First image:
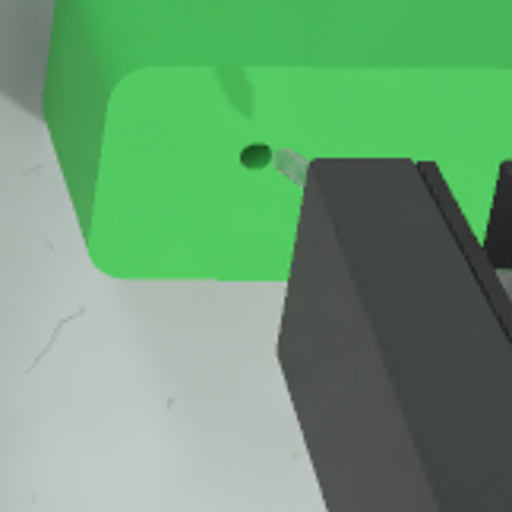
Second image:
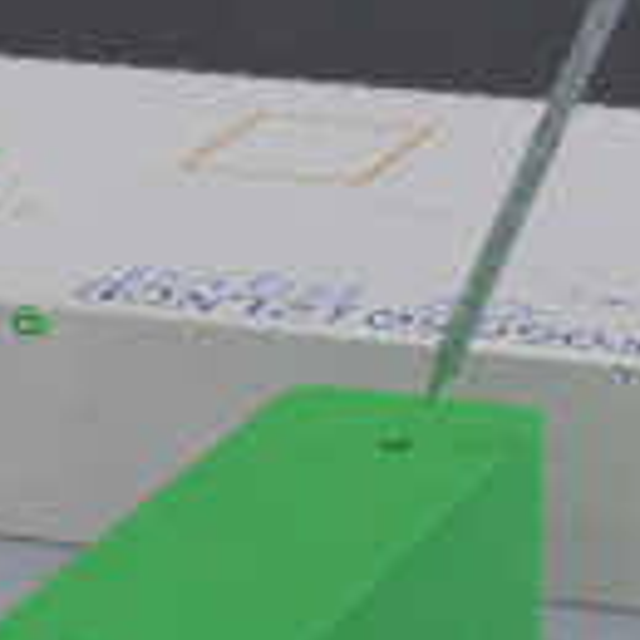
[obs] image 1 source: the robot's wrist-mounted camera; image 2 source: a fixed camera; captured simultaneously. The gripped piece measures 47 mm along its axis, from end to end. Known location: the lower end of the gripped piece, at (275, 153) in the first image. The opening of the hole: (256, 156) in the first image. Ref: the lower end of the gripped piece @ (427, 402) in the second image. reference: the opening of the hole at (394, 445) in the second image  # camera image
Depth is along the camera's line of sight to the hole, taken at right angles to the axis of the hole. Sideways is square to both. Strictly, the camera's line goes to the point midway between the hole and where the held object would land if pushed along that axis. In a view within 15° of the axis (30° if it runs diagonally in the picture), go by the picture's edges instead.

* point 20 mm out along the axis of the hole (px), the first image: (328, 319)
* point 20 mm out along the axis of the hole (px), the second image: (397, 158)
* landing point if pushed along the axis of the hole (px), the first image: (263, 129)
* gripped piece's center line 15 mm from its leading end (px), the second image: (514, 211)
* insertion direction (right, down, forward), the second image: [-0.01, 0.99, 0.16]

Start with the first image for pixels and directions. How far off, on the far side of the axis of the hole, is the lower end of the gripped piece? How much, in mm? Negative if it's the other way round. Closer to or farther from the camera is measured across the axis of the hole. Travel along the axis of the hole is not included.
-2.1

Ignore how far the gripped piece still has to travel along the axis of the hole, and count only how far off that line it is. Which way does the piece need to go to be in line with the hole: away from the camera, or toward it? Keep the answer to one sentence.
It needs to go away from the camera.

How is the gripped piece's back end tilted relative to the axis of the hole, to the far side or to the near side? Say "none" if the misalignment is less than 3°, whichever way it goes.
near side

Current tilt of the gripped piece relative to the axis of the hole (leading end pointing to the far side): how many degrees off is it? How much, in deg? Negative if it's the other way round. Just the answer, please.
21

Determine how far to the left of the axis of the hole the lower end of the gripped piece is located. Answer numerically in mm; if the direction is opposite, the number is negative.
-1.3

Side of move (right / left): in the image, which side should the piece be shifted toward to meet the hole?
Left

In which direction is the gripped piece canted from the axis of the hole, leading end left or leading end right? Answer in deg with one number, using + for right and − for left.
-10
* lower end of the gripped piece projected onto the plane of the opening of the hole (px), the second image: (427, 449)
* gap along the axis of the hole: 3.3 mm

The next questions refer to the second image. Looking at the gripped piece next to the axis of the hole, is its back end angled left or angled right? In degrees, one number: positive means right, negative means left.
22

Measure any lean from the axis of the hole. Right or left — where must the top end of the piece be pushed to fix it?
It must be pushed to the left.
